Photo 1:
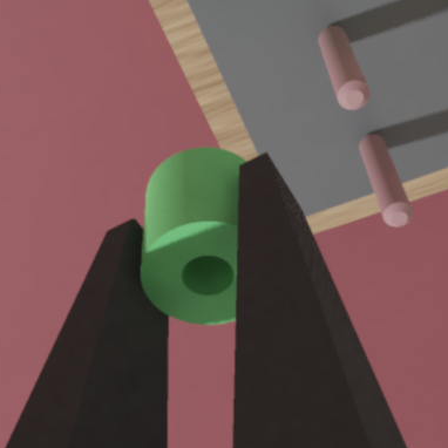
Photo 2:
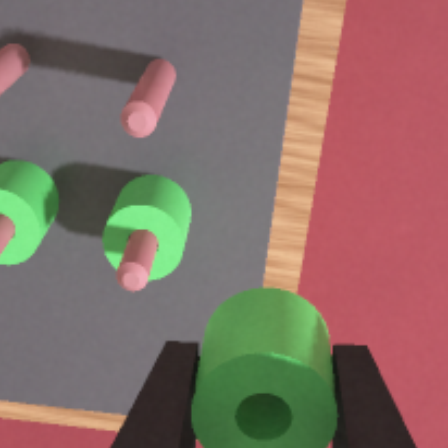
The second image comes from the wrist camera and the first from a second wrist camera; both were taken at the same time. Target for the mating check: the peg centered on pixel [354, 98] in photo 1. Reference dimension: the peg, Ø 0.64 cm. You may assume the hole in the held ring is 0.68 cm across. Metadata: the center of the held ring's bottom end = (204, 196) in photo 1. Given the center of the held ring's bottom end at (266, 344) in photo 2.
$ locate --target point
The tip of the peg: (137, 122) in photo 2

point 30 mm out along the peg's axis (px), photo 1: (383, 173)
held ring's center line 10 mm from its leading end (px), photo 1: (206, 236)
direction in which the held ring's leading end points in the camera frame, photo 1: [0.05, -0.58, 0.82]
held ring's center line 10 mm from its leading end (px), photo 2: (264, 380)
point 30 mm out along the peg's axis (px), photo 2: (107, 182)
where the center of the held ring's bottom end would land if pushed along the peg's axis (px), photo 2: (268, 220)
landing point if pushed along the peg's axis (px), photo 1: (206, 81)
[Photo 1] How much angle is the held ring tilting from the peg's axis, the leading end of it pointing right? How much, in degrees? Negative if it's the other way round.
-1
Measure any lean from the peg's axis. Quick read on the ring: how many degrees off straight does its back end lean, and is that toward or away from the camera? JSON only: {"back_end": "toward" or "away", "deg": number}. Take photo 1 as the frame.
{"back_end": "away", "deg": 3}
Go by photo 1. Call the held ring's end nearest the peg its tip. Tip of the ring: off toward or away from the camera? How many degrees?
Toward, 3°
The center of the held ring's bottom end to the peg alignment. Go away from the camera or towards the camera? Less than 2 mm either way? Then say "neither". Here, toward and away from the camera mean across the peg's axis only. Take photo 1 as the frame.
away
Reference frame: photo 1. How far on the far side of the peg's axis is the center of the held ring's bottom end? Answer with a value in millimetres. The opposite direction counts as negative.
-10.3
